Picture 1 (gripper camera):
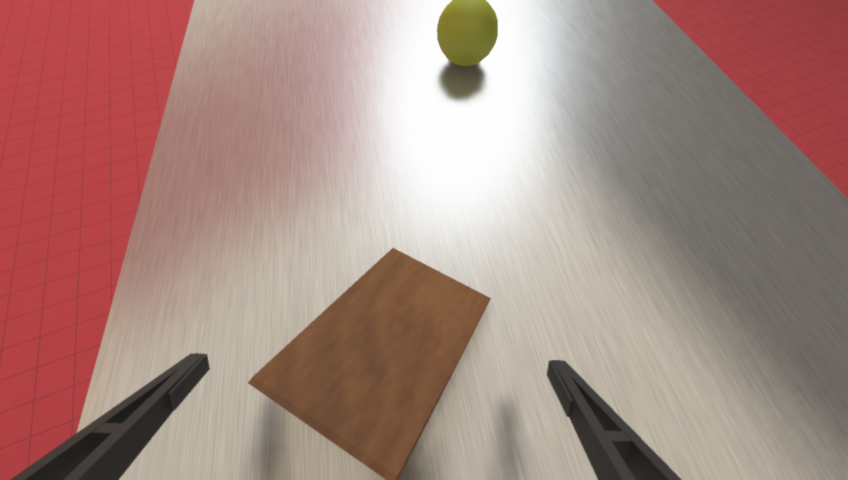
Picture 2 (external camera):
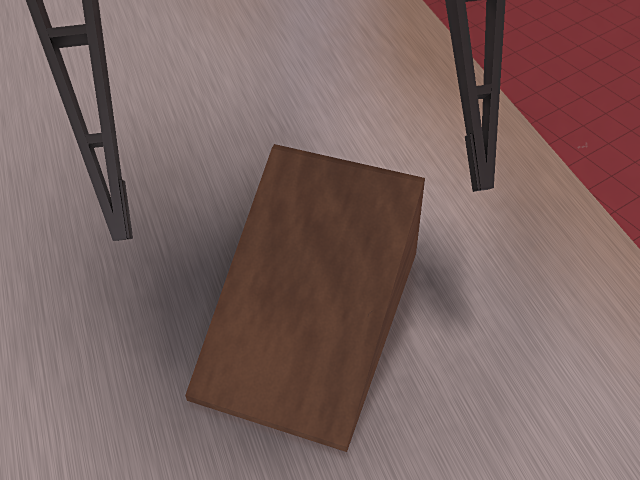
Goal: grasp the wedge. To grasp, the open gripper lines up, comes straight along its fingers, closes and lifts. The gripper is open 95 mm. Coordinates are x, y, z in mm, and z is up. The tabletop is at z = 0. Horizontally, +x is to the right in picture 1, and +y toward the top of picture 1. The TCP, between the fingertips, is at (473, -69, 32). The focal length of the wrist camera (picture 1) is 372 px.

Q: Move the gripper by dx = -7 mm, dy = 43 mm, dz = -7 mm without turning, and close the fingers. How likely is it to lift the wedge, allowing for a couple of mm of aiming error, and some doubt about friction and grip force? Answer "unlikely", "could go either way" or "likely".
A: unlikely

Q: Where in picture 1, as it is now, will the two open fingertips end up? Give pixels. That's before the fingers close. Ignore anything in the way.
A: (236, 243) and (502, 249)
